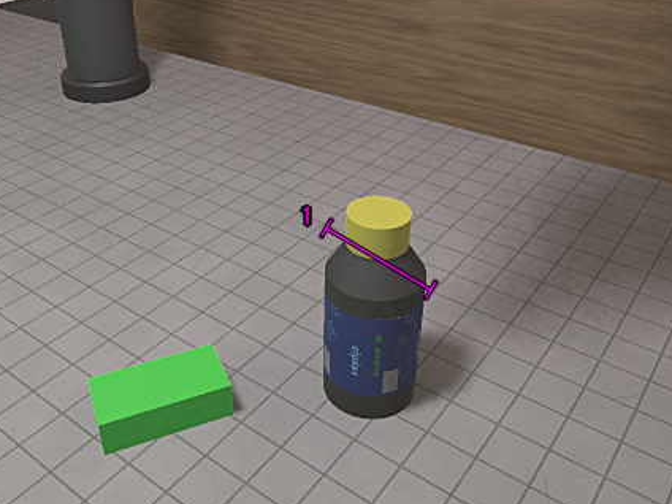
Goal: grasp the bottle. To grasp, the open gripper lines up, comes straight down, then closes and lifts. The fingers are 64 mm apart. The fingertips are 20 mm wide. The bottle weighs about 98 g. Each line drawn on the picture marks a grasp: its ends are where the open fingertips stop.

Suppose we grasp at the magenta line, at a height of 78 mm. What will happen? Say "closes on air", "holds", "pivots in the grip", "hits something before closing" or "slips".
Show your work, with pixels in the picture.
Open fingertips: (326, 228) and (430, 290)
Way in: clear.
The fingers overlap it by 23 mm from their tips.
Width at the pads: 34 mm
Once gripped, the pads press on it about 35° from head-on.
Weight: about 98 g
Center of mass: (372, 316), 1 mm horizontally from the middle of where it's gripped
The pads can hold that.
Answer: holds
